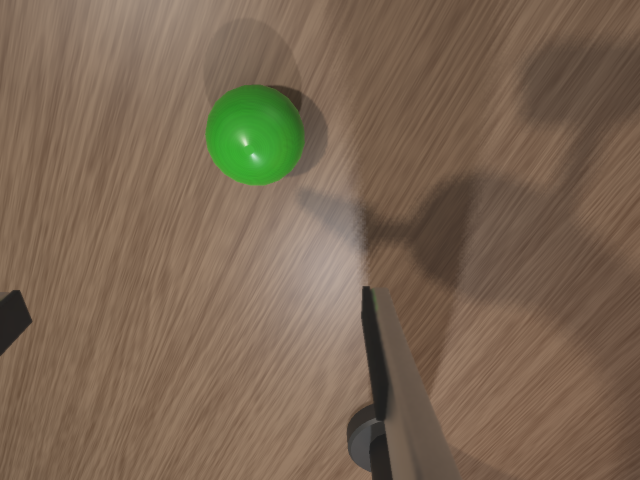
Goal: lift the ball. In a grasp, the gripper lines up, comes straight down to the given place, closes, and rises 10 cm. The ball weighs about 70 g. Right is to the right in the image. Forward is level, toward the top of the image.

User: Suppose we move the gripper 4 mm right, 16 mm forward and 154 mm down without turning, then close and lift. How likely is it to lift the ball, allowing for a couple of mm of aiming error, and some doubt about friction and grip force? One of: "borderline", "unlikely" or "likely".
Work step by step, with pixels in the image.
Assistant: Open fingertips: [179, 128] and [345, 126]
Their height above the table: 38 mm
Way in: clear.
The fingers overlap it by 23 mm from their tips.
Width at the pads: 57 mm
Once gripped, the pads press on it about 10° from head-on.
Weight: about 70 g
Center of mass: [255, 136], 7 mm horizontally from the middle of where it's gripped
The pads can hold that.
Answer: likely
